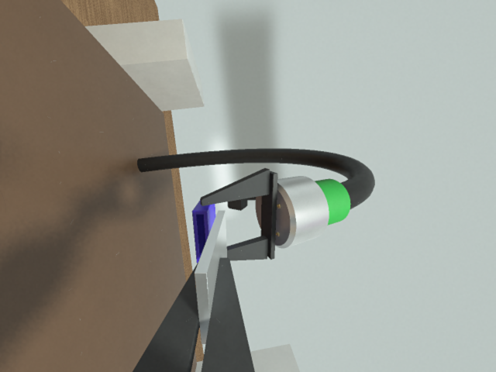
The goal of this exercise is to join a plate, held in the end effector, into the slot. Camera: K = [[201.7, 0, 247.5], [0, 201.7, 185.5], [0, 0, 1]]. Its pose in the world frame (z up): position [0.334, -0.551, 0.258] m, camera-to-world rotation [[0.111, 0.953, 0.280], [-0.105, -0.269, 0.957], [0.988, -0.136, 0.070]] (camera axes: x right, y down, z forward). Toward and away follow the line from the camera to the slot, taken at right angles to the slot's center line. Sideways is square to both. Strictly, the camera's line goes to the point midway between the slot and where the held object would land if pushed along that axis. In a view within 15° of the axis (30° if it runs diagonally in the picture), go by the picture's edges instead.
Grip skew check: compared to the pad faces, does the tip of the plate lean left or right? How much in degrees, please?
left, 1°
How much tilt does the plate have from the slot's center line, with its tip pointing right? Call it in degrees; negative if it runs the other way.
-1
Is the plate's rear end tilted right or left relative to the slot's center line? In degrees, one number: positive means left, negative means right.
-1
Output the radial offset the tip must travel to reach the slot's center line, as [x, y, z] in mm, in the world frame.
[4.9, 2.7, -21.5]
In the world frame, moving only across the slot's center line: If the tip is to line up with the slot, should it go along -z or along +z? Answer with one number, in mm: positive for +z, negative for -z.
-21.5
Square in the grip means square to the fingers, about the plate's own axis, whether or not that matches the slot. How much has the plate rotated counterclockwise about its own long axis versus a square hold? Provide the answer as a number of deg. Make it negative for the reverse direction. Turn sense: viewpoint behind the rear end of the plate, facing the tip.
0
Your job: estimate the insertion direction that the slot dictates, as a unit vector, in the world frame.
[0.00, 0.99, 0.12]
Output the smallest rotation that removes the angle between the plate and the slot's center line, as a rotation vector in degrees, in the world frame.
[0, 0, 0]
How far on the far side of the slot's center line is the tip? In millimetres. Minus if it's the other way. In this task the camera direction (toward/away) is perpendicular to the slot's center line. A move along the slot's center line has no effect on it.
-14.2
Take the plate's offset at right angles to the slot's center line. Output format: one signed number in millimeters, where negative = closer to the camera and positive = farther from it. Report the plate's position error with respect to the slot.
-14.2
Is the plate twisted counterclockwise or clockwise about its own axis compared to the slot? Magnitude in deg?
0°
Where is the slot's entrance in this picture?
(201, 238)
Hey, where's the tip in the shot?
(222, 234)
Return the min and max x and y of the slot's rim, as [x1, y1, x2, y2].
[196, 214, 206, 260]
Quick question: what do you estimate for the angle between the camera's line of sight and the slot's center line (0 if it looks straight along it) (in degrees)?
34°
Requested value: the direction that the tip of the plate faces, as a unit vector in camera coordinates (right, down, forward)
[0.01, -0.29, 0.96]
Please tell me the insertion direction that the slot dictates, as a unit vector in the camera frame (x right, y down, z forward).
[0.02, -0.28, 0.96]
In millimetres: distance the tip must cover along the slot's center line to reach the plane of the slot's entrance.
6.0 mm
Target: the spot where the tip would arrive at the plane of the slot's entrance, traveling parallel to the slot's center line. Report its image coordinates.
(223, 231)
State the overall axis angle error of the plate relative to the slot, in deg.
1°
